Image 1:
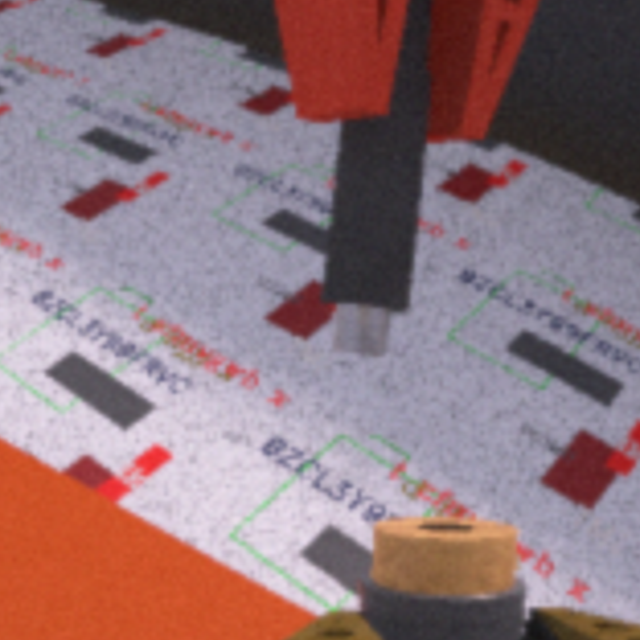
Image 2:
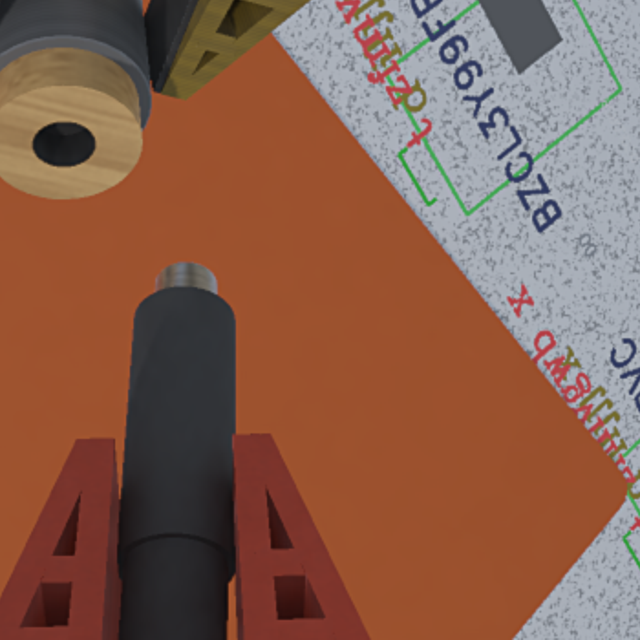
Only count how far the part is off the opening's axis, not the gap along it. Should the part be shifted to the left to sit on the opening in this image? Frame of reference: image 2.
Yes
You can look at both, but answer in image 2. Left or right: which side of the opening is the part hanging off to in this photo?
right
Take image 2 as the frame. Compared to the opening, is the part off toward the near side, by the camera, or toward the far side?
Toward the far side, 1.5 mm.
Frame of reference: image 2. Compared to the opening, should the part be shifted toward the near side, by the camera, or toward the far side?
Toward the near side, 1.5 mm.
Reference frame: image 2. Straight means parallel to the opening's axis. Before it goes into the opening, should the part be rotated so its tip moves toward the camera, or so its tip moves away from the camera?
It should be rotated so its tip moves toward the camera.
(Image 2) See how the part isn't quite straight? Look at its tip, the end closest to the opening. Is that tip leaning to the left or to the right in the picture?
Right
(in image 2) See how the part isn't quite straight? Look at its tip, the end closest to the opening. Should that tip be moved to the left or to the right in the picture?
Left
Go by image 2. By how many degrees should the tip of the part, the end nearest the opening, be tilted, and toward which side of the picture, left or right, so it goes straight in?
6° to the left
